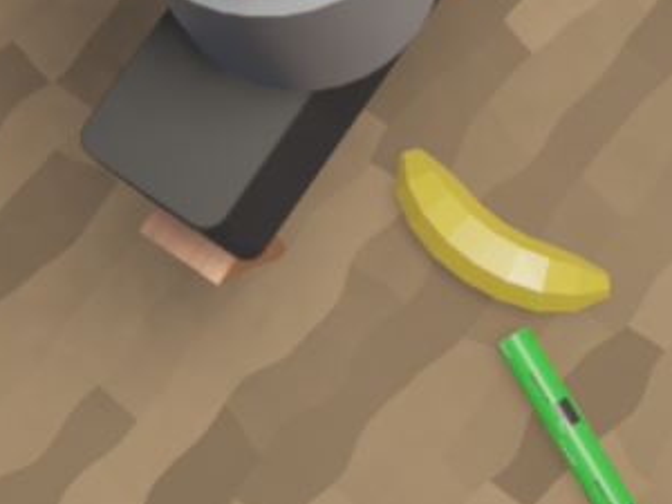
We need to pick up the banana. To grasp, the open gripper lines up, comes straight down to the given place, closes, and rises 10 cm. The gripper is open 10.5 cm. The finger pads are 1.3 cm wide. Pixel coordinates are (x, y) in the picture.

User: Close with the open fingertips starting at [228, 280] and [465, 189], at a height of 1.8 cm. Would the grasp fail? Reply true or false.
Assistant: true
